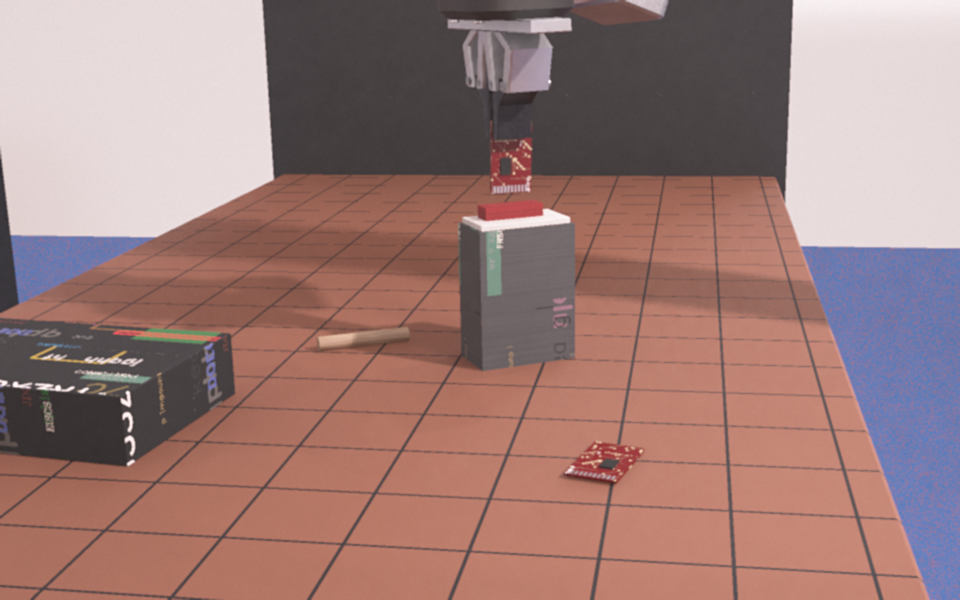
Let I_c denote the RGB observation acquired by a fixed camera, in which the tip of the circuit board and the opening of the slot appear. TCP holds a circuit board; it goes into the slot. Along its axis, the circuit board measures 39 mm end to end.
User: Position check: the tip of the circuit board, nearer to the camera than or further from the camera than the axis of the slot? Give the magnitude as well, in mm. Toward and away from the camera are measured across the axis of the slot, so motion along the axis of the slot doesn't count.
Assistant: Can't tell exactly from this view: probably between 8 mm nearer and 5 mm further. A closer look or another angle would help.

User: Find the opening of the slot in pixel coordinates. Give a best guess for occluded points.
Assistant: [510, 203]

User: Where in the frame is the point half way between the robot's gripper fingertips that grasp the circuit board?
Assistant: [508, 137]

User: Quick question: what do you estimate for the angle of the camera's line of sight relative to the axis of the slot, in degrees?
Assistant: 80

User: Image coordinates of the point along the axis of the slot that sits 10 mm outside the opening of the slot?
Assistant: [510, 185]

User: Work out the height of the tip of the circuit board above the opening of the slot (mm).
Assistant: 6

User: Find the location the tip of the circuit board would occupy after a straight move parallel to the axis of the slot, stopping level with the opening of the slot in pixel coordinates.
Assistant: [510, 203]
